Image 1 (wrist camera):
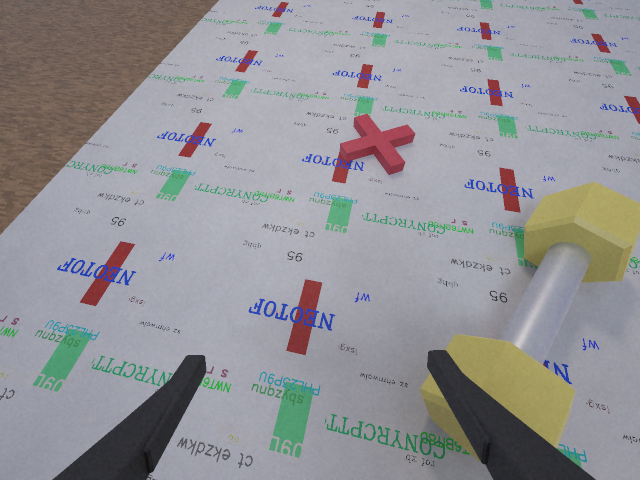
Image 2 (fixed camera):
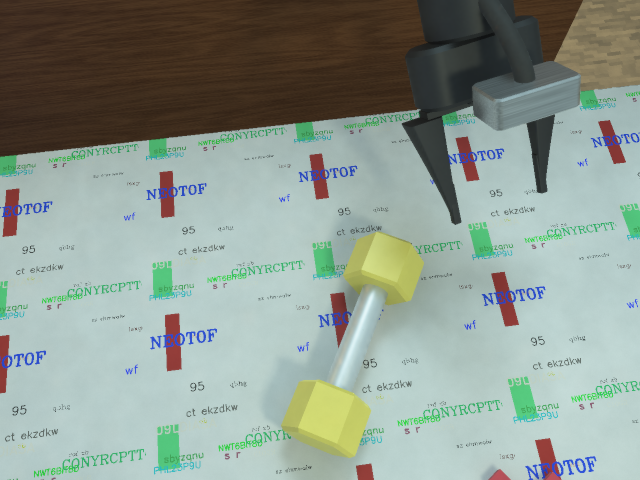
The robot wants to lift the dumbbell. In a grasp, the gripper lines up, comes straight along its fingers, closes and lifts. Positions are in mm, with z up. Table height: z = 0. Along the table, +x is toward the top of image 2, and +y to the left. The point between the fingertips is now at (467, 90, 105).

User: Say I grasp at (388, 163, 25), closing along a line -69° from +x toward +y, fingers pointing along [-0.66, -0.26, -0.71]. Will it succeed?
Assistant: No
